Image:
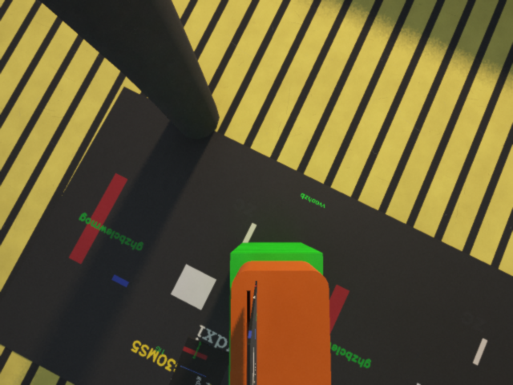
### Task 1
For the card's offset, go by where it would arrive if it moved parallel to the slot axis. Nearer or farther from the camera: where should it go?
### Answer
farther
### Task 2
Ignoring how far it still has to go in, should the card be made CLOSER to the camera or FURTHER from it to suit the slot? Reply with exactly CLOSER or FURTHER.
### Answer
FURTHER
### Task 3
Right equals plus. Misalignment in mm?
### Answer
4.0 mm
